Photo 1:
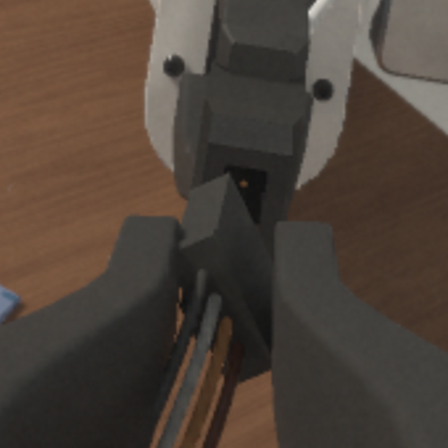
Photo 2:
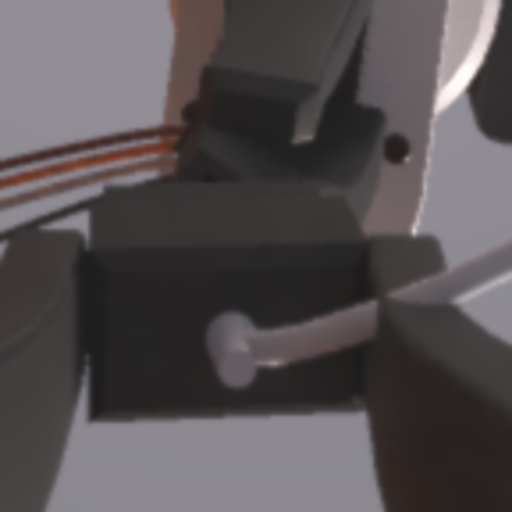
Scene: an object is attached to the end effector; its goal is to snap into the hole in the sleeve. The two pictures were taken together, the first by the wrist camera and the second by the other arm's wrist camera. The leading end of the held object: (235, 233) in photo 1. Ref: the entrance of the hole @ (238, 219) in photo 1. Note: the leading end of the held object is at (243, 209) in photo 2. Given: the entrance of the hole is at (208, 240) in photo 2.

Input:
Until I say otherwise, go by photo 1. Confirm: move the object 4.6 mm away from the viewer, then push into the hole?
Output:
Not yet. Swing the object's back end 2° to the right and 6° away from the viewer, pivoting on its leading end. Turn it 35° clockwise, as seen from its back end. Then make that move, and slide it straight in.

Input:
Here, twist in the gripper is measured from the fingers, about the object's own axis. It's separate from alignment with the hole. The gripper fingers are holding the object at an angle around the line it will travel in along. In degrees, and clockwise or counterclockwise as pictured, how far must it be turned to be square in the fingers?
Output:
27 degrees, clockwise
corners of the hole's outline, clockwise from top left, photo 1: (225, 164), (269, 171), (252, 273), (208, 266)
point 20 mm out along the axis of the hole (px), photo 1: (228, 313)
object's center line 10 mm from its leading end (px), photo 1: (228, 272)
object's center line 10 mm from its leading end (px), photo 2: (243, 184)
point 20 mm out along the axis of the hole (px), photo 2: (193, 179)
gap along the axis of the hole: 10.6 mm
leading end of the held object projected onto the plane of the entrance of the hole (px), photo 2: (253, 243)
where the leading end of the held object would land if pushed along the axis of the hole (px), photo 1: (240, 188)

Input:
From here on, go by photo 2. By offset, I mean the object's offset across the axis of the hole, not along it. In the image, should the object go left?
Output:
Yes

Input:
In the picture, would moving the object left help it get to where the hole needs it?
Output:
Yes
